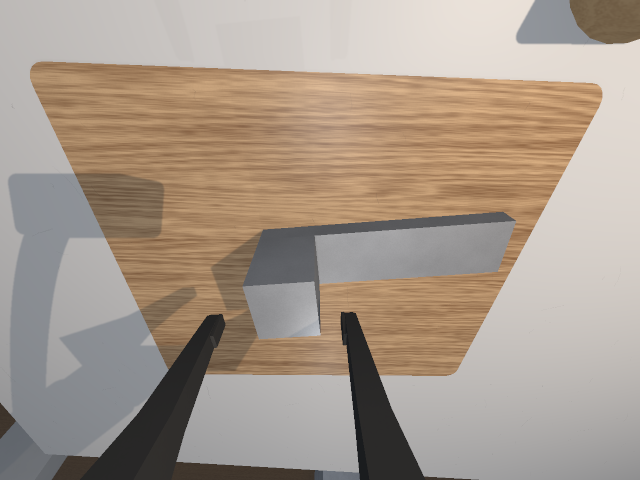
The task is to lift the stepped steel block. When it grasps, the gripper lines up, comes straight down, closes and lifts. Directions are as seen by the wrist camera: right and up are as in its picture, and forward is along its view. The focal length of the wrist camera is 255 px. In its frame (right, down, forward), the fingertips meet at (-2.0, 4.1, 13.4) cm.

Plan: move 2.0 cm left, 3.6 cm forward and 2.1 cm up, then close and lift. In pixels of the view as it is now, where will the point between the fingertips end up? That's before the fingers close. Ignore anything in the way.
(260, 269)

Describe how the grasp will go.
A finger hits the stepped steel block on the way in.

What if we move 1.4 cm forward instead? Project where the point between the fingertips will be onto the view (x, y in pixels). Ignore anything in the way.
(286, 310)

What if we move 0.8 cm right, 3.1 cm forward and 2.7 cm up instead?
(302, 261)

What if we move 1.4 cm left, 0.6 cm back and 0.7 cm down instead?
(252, 335)
